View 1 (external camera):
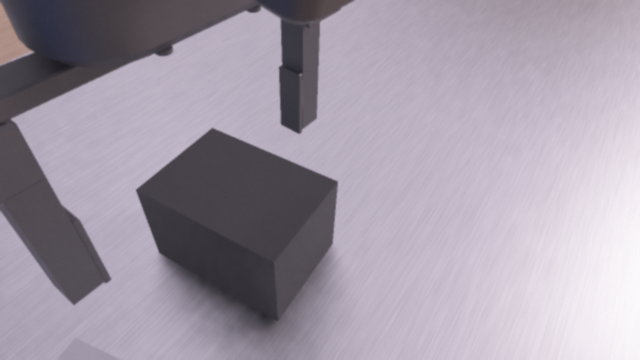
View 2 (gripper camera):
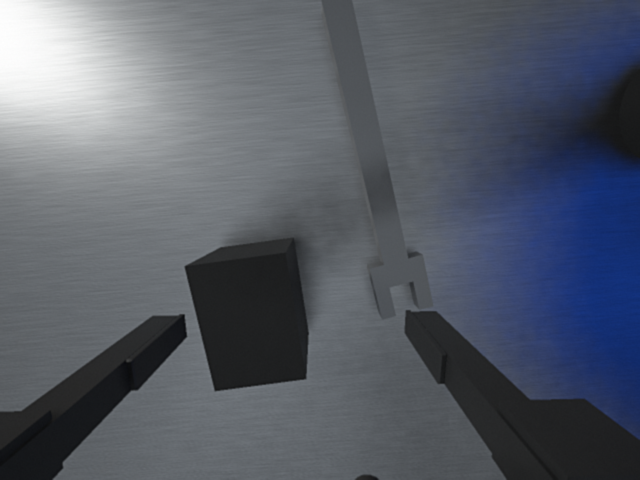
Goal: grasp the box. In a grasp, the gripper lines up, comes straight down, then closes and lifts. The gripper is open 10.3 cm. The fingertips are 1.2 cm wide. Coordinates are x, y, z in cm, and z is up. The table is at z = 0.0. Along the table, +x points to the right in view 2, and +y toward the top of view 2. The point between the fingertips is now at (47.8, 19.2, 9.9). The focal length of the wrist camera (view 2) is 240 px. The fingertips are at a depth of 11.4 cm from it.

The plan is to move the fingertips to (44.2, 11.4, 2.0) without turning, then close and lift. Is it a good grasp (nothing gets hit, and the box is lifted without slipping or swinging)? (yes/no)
no

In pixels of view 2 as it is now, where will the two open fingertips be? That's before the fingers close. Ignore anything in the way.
(201, 362) and (323, 359)

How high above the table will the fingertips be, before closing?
2.0 cm

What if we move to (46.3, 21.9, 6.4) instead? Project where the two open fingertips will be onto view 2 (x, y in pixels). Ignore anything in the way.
(188, 252) and (361, 249)

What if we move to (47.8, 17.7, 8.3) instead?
(204, 334) and (392, 330)

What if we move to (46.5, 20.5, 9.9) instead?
(156, 299) and (379, 296)

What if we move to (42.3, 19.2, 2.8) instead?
(162, 276) and (299, 274)
